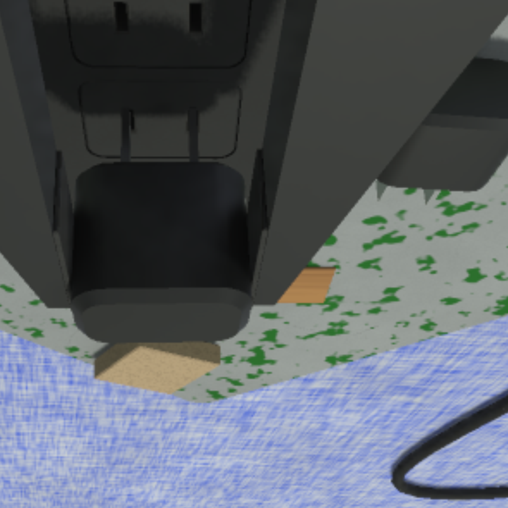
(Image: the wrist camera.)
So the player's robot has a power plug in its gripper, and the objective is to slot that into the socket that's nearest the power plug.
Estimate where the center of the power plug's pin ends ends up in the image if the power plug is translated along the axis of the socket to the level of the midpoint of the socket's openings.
[159, 102]
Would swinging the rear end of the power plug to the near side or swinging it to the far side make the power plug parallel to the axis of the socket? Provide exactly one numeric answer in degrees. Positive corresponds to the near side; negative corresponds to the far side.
1
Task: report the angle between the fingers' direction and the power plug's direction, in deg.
90
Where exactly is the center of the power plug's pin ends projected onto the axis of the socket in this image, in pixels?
[160, 134]
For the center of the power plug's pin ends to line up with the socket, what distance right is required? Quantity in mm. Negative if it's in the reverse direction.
0.3
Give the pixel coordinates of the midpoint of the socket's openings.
[160, 121]
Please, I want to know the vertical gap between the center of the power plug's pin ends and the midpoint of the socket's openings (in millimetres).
3.2
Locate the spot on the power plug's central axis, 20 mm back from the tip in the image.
[160, 205]
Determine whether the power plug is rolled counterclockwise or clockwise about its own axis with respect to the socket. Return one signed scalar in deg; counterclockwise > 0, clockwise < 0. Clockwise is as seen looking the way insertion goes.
0
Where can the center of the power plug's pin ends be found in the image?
[159, 116]
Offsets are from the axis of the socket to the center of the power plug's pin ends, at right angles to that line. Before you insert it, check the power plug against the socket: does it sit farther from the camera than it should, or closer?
Closer
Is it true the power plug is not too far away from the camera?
Yes
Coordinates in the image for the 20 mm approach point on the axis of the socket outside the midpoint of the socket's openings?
[159, 207]
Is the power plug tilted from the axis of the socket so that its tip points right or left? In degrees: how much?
1 degree left
